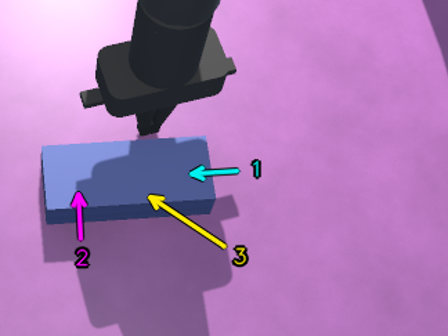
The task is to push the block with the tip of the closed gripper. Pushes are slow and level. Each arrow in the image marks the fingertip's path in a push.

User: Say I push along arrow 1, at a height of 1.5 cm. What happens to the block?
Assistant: It slides along with almost no turn.

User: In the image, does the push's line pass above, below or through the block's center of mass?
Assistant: Through it

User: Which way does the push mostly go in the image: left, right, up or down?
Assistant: left
